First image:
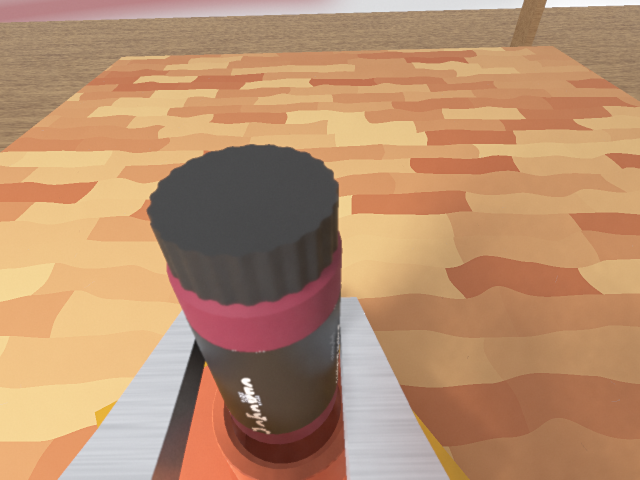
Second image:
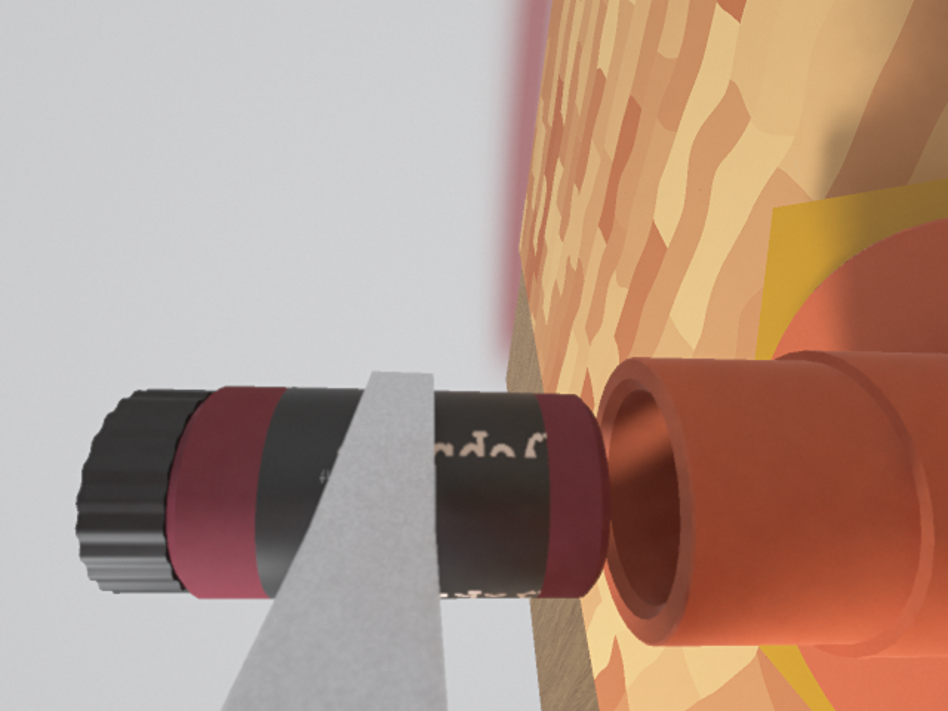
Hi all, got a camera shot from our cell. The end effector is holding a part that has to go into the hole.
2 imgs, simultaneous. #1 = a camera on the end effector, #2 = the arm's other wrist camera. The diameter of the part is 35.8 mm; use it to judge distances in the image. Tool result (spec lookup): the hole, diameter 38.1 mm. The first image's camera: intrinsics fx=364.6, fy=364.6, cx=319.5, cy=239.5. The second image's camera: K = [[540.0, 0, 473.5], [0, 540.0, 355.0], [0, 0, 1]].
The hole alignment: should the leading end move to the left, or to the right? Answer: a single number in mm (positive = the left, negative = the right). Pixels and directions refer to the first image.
0
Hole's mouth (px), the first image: [285, 399]
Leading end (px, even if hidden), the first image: [282, 386]
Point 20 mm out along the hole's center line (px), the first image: [279, 370]
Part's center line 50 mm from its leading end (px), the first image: [264, 289]
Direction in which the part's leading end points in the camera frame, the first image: [0.02, 0.73, 0.68]
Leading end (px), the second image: [582, 491]
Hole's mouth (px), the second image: [629, 492]
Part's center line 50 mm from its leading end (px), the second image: [305, 488]
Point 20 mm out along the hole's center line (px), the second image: [521, 491]
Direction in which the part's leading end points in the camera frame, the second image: [1.00, 0.03, 0.07]
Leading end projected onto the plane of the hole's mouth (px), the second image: [628, 491]
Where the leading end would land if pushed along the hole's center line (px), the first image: [285, 398]
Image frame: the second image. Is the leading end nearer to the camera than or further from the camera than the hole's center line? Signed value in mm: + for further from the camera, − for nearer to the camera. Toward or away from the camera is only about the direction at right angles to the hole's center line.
0
